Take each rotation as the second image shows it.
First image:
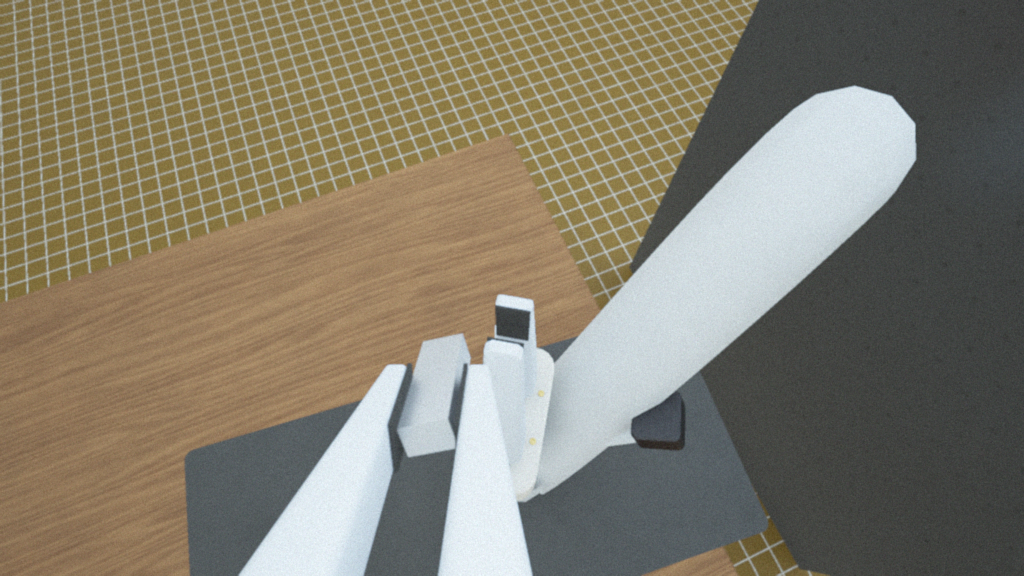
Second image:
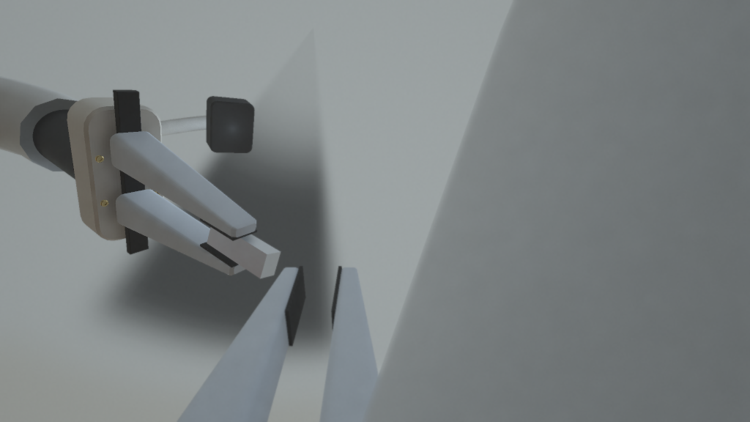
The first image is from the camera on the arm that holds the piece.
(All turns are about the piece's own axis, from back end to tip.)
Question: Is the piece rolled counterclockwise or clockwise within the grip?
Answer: clockwise

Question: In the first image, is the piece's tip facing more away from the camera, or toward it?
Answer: away
